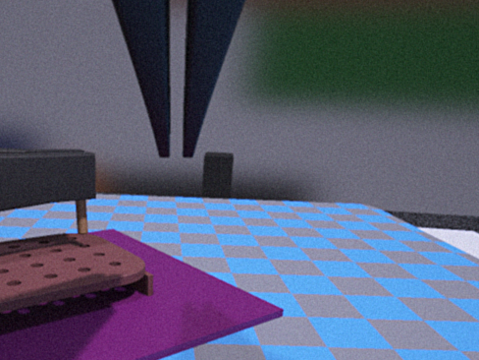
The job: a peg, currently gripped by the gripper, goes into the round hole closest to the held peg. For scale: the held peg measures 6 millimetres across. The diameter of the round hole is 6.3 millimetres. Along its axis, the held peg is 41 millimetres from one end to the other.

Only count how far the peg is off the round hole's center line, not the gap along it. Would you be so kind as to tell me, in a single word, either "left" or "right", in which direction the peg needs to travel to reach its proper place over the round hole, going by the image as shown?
right
